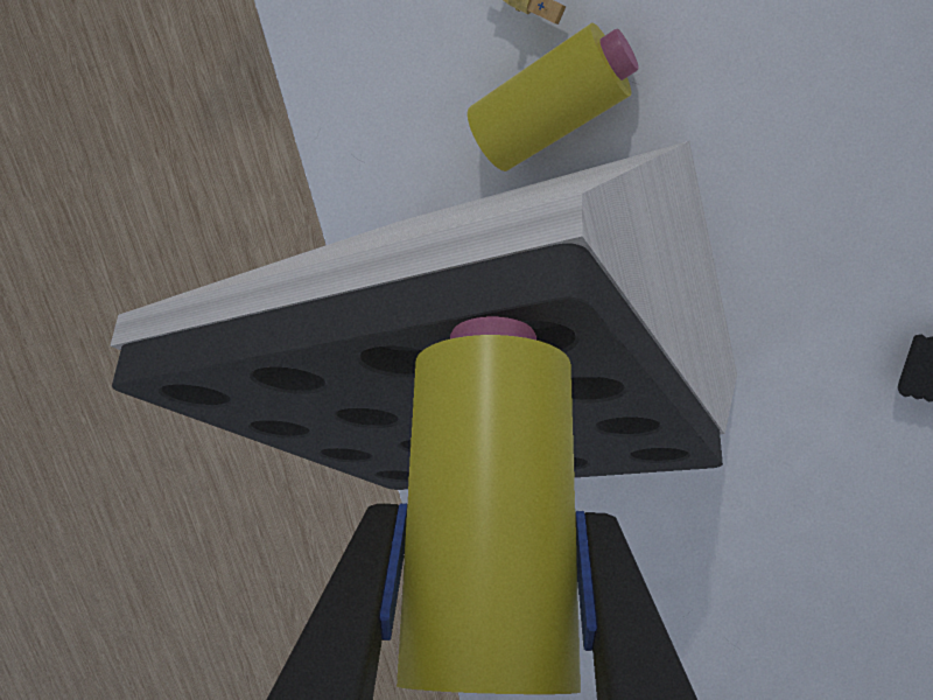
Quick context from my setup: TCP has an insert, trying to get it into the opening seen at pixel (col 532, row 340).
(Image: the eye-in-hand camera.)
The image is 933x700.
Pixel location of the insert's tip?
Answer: [493, 334]

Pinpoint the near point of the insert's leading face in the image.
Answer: [492, 316]

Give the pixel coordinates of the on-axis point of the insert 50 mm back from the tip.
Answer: [490, 550]

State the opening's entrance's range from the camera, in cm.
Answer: 18.4 cm

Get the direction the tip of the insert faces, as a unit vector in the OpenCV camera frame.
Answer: [0.03, -0.92, 0.39]

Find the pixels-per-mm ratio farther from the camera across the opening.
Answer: 1.6

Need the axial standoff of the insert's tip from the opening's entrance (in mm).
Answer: 4 mm

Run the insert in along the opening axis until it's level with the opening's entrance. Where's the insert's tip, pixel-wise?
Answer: [493, 319]

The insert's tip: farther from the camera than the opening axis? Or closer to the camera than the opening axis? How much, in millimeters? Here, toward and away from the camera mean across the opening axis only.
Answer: closer, 12 mm

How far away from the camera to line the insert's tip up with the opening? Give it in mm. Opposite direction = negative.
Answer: +12

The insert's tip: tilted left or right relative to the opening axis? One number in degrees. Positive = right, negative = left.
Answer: -1

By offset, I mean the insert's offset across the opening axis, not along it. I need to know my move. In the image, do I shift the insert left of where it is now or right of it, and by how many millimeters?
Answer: Right of it, 10 mm

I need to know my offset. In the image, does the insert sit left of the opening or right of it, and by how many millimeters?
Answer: Left of it, 10 mm

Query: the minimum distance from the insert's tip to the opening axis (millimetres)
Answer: 16 mm
